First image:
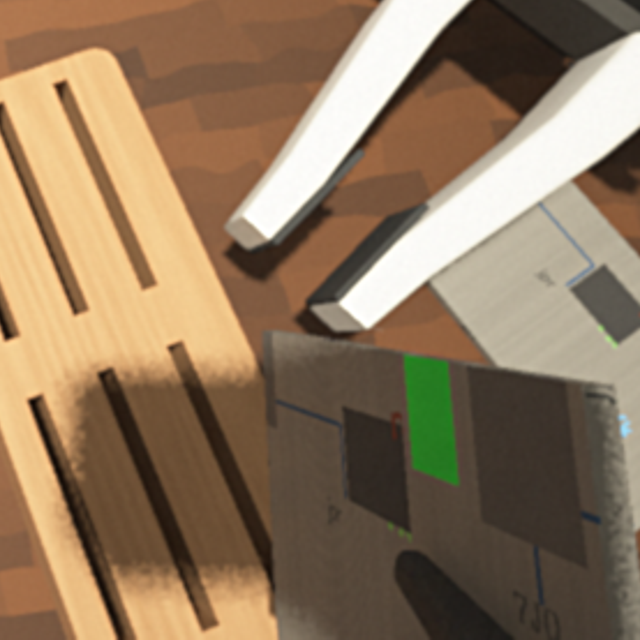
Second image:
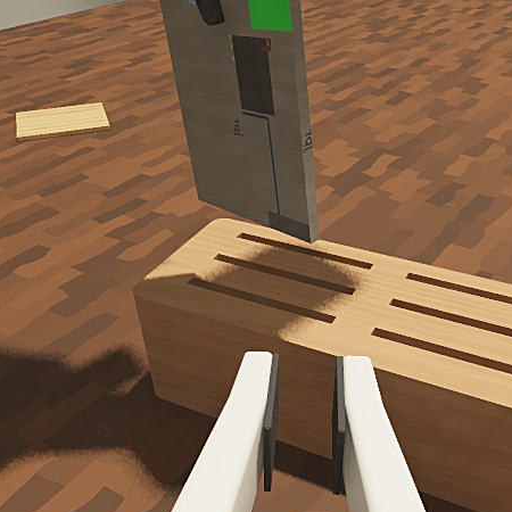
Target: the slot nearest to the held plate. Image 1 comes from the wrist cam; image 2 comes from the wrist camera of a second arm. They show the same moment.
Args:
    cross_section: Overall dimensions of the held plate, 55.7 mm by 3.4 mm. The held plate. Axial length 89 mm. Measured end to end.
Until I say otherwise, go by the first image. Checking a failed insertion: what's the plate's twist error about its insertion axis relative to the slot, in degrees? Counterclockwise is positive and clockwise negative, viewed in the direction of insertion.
-21.6°

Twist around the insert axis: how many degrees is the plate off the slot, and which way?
21.6°, clockwise

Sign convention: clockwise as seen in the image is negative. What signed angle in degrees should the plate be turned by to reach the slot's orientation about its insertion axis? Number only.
21.6

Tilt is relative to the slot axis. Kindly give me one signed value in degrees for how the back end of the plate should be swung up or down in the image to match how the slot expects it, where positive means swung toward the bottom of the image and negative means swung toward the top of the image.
-6.5°

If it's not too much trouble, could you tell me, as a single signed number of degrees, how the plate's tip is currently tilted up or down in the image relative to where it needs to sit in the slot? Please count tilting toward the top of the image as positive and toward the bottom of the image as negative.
+6.5°

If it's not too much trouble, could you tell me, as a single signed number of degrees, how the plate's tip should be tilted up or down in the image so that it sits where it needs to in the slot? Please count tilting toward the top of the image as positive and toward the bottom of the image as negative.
-6.5°
